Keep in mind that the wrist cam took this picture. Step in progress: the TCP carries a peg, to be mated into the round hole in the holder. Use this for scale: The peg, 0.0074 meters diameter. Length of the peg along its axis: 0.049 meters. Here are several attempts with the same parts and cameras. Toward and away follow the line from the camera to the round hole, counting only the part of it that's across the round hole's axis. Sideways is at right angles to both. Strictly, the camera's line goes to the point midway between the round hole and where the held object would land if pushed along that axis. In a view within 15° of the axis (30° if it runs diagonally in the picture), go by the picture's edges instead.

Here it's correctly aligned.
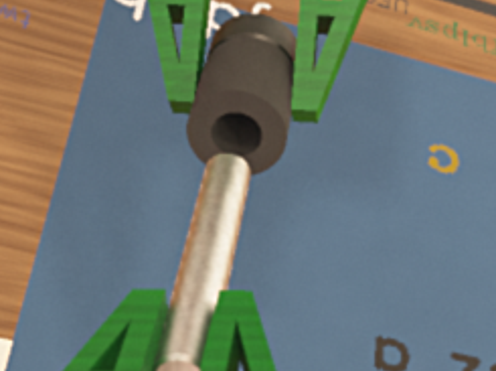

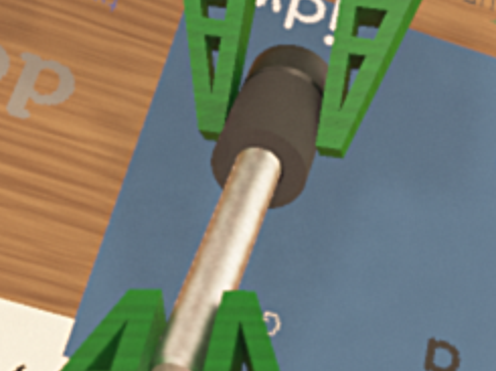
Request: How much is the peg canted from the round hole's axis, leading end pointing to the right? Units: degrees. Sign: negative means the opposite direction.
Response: 0
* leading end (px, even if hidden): [259, 164]
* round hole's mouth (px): [258, 169]
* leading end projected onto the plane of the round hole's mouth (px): [275, 124]
